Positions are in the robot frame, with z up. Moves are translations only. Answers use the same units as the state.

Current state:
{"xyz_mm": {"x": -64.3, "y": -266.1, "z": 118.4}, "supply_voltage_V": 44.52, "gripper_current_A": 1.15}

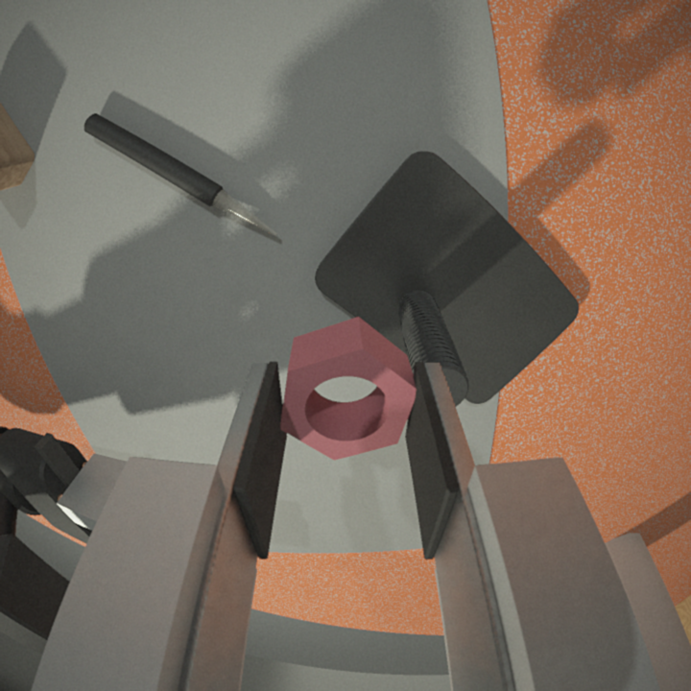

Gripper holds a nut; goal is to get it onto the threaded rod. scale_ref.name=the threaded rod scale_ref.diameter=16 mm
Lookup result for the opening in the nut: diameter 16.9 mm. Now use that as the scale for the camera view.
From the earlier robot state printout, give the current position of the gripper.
{"x": -64.3, "y": -266.1, "z": 118.4}

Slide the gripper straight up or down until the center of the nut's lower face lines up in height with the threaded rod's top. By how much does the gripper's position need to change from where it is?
{"x": 0.0, "y": 0.0, "z": -9.1}

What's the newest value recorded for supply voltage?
44.52 V
